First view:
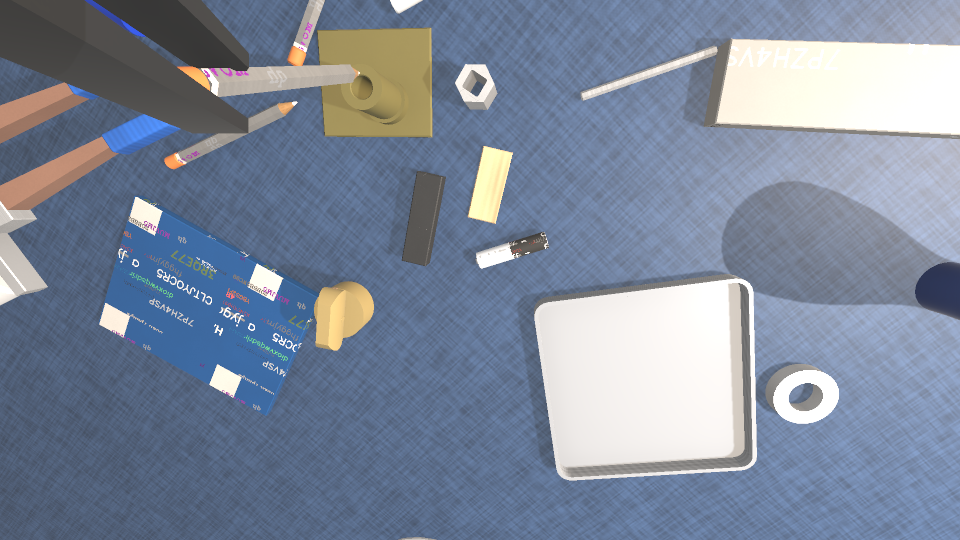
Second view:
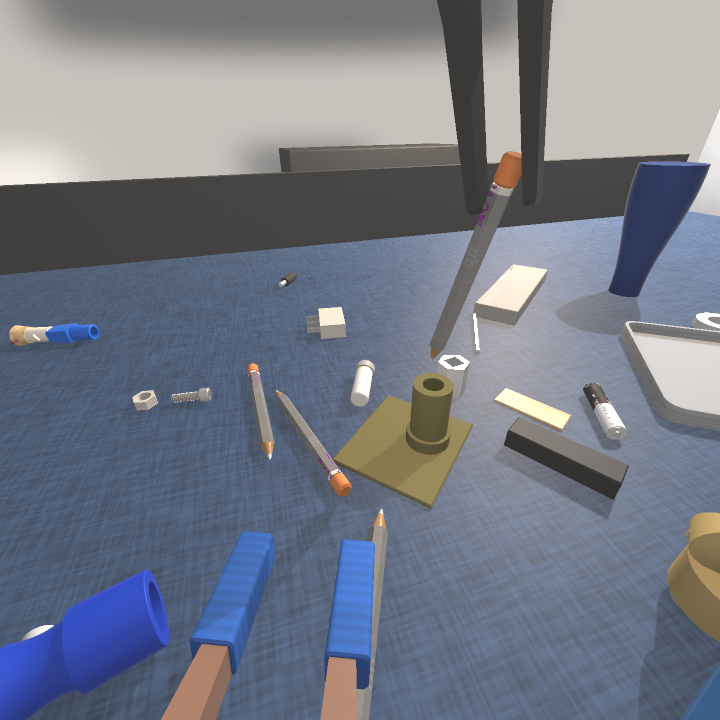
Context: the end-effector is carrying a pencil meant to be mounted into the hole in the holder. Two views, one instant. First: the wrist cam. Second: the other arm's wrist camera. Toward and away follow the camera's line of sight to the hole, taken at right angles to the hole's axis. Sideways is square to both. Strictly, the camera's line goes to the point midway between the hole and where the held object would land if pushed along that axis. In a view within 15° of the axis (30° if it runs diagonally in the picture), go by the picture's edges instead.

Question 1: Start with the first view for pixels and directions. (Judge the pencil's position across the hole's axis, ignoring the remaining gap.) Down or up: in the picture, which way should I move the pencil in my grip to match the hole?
down

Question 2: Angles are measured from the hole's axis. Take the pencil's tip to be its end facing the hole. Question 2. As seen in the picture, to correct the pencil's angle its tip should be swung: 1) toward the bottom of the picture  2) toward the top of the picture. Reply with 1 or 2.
1

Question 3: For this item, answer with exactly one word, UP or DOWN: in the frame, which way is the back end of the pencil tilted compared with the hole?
DOWN

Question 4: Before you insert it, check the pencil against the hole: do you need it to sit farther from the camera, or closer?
Farther
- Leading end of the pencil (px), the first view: (359, 72)
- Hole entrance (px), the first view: (361, 87)
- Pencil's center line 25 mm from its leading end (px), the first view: (329, 74)
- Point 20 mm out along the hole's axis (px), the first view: (343, 76)
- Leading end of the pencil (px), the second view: (431, 360)
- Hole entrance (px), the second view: (433, 384)
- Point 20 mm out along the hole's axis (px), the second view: (436, 351)
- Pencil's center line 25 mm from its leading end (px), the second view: (446, 324)
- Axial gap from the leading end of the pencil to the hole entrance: 11.4 mm
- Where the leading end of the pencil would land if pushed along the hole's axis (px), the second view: (429, 378)
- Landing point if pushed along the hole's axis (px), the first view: (368, 79)

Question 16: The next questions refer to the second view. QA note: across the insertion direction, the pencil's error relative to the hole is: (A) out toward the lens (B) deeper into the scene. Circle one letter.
B

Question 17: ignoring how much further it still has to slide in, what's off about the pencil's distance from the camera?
it's too far

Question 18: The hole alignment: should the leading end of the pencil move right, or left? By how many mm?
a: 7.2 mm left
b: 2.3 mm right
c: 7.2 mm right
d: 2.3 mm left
b

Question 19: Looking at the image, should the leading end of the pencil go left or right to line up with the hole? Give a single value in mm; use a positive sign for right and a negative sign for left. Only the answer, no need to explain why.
+2.3
